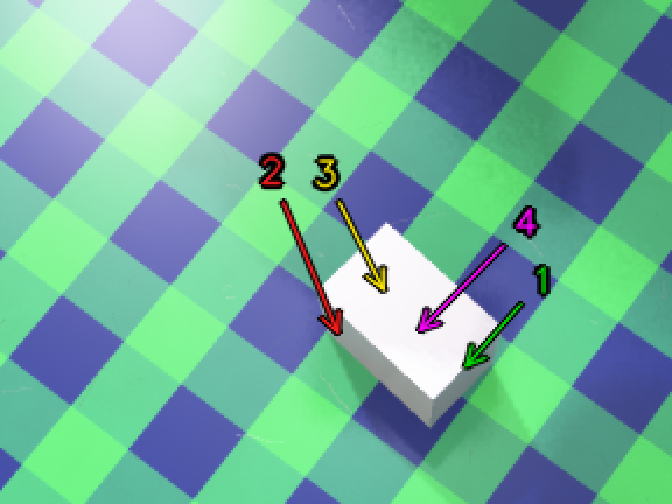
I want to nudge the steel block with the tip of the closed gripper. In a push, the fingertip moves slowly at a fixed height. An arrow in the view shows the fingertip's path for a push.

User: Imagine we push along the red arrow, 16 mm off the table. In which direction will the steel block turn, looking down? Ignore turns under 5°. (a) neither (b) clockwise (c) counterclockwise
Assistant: c
